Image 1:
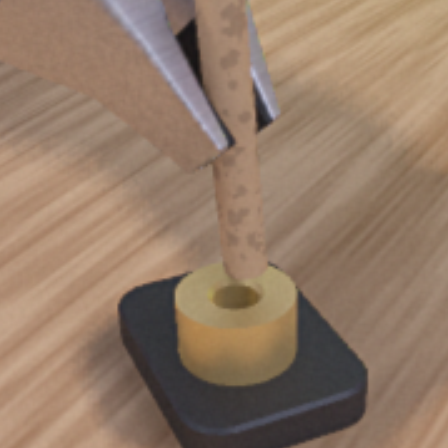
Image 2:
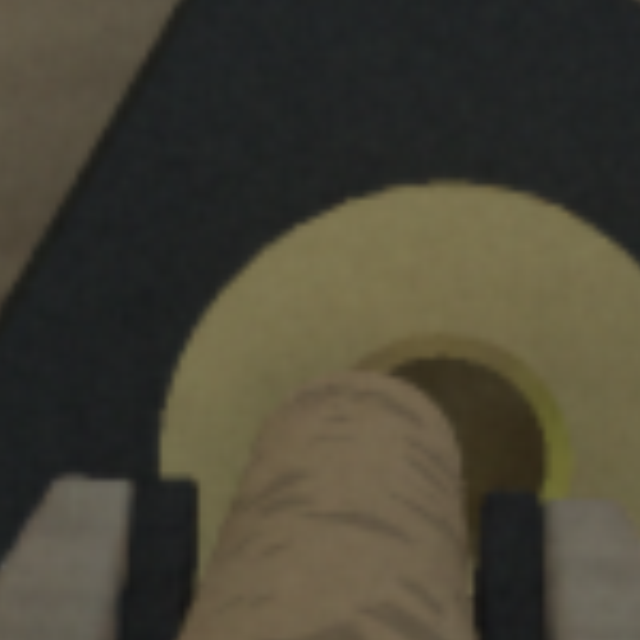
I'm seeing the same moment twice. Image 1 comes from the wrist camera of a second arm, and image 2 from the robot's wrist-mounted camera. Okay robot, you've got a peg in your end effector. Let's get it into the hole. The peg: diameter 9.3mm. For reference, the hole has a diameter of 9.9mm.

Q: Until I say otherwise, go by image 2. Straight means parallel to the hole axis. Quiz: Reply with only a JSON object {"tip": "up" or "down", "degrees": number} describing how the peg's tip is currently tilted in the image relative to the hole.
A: {"tip": "up", "degrees": 3}
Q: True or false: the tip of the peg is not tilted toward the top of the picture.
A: False
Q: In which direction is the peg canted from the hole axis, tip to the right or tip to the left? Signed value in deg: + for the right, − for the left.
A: -2
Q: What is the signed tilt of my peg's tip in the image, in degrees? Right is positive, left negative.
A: -2°
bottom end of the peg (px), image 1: (245, 267)
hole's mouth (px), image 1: (235, 293)
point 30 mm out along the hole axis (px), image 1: (231, 166)
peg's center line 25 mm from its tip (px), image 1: (235, 161)
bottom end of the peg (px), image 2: (355, 473)
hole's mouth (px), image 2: (439, 464)
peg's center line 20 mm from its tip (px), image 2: (342, 561)
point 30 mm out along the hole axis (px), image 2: (420, 560)
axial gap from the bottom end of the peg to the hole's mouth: 4.6 mm
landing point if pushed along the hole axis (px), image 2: (360, 461)
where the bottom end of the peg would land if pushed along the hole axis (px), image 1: (246, 285)
